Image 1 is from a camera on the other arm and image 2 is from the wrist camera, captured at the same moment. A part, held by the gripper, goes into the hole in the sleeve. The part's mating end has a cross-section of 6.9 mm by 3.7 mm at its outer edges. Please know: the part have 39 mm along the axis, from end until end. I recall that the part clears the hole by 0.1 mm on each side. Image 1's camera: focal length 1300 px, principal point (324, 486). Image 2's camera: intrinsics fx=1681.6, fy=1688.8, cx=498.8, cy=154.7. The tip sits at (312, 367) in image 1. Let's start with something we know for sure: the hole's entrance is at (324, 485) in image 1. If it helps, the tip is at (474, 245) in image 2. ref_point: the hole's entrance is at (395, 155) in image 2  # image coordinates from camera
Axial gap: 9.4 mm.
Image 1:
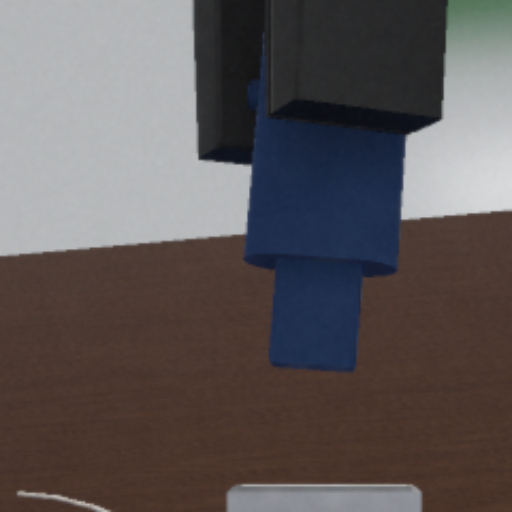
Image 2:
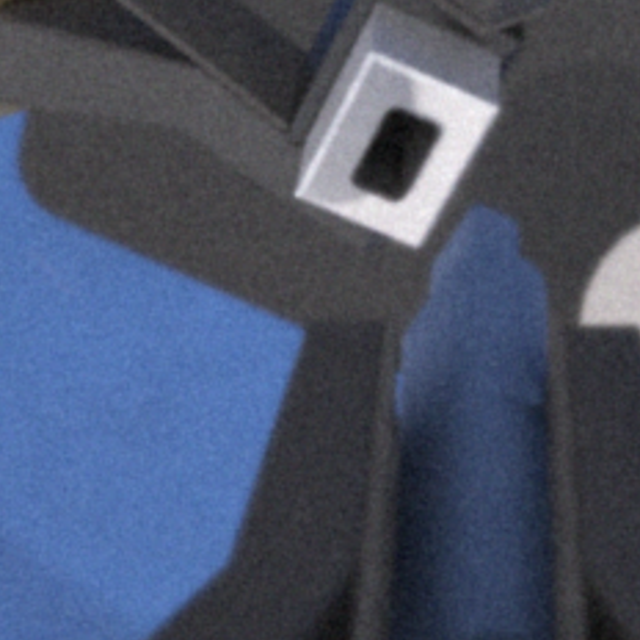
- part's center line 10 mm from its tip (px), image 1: (322, 243)
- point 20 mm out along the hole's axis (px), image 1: (324, 218)
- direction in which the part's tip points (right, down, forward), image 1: [-0.08, 1.00, -0.03]
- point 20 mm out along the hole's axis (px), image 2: (379, 307)
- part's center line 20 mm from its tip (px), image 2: (472, 444)
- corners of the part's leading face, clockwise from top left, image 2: (474, 200), (520, 220), (473, 288), (428, 268)
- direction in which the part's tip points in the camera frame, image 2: [-0.01, -0.56, 0.83]
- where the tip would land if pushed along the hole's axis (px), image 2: (475, 178)
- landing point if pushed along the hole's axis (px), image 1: (312, 484)
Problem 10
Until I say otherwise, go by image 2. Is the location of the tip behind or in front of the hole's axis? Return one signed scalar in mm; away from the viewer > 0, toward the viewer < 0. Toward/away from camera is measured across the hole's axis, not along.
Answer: +1.6
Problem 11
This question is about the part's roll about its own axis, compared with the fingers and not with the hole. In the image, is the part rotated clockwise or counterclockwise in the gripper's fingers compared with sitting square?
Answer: clockwise
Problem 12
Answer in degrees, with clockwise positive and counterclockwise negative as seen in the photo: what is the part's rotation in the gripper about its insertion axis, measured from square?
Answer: +27.9°
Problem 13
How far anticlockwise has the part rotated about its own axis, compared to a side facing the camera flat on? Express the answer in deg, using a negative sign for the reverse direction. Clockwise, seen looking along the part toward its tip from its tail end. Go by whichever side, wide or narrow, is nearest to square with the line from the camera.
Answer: -28.1
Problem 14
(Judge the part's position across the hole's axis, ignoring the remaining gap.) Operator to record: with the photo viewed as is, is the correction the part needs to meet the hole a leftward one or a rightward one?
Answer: Leftward
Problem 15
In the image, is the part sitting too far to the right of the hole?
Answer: Yes
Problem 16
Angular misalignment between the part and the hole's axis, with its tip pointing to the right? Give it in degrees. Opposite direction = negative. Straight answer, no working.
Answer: -0.5
